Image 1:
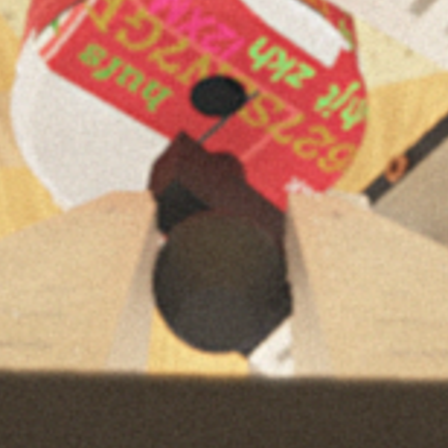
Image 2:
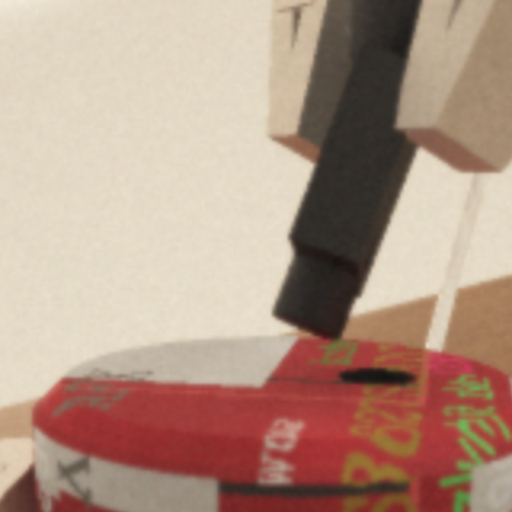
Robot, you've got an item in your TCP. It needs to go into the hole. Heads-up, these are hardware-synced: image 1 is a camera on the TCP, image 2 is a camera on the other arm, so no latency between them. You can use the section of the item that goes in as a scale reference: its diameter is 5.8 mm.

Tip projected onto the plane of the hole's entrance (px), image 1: [220, 144]
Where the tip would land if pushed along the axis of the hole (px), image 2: [304, 386]
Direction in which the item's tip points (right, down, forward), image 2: [-0.36, 0.93, 0.03]
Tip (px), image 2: [305, 328]
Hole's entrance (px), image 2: [377, 376]
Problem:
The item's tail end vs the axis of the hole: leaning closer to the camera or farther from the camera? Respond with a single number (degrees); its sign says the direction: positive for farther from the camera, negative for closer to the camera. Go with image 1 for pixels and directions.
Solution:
-25
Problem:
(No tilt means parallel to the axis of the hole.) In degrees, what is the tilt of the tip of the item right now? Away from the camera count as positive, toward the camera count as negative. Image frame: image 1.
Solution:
+25°
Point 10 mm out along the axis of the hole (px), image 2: [382, 253]
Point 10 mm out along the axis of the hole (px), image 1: [220, 161]
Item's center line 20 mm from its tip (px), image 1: [218, 249]
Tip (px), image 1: [221, 173]
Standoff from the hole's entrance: 4.6 mm
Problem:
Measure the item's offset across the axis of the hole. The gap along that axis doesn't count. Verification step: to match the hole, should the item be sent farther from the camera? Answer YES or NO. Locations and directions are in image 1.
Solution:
NO
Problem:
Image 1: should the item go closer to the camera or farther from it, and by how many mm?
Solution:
closer to the camera, 7.4 mm
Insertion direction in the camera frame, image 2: [-0.02, 0.95, 0.31]
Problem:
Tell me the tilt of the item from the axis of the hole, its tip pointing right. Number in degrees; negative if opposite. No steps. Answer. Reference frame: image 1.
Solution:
1
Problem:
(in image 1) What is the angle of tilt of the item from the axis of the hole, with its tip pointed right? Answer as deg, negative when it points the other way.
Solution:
1
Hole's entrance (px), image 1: [218, 96]
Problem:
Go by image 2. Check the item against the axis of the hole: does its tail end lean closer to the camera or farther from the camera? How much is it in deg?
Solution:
17° farther
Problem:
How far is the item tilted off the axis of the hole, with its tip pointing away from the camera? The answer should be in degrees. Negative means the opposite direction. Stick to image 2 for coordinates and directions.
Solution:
-17
